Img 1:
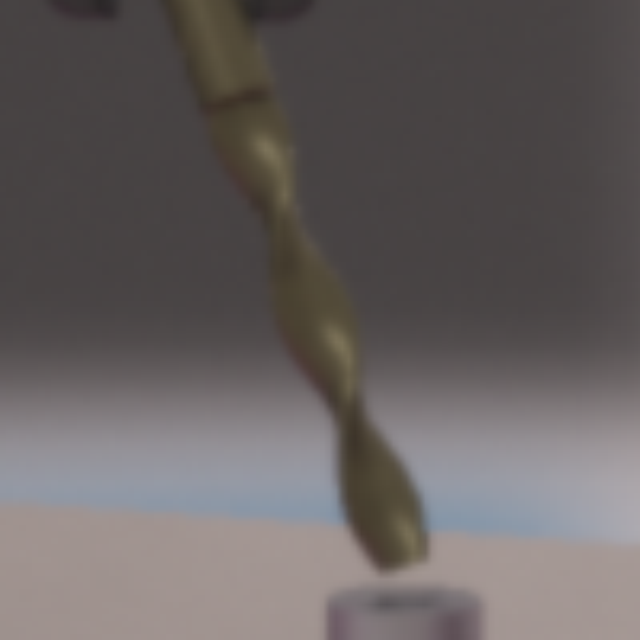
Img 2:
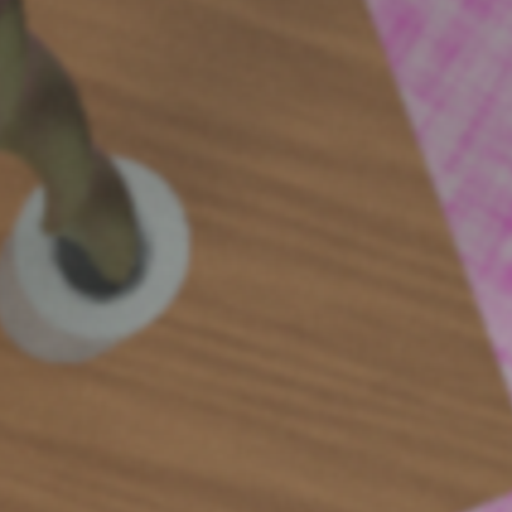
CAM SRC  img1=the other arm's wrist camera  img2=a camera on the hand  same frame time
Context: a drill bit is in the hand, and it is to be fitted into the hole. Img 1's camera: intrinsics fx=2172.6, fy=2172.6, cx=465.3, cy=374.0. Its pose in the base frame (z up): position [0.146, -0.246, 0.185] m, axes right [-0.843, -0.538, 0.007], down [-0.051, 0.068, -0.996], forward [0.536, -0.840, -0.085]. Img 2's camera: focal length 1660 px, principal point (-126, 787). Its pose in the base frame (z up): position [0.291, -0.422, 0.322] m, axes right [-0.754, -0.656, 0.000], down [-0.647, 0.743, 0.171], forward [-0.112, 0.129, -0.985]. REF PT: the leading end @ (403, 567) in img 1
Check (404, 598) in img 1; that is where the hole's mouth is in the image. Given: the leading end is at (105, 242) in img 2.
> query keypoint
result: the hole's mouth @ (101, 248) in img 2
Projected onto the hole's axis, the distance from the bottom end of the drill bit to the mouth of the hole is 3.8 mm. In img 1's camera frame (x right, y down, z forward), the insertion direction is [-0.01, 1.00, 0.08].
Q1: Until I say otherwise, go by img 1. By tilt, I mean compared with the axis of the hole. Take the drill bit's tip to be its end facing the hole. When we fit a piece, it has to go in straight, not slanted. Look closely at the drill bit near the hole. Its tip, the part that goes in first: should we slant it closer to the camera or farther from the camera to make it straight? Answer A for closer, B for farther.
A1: B
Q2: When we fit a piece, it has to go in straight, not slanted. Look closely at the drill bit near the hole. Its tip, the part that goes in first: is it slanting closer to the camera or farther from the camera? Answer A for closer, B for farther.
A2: A
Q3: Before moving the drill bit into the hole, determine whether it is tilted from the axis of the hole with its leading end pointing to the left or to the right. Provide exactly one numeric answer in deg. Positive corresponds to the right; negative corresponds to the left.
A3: 20
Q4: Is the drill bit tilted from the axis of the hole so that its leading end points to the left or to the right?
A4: Right
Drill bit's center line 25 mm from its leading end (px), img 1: (334, 370)
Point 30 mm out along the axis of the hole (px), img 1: (405, 348)
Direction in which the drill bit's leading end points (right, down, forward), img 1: [0.34, 0.94, -0.03]
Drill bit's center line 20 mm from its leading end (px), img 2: (65, 177)
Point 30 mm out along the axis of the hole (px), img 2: (146, 198)
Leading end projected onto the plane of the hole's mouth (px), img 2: (100, 247)
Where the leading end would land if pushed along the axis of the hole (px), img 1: (403, 598)
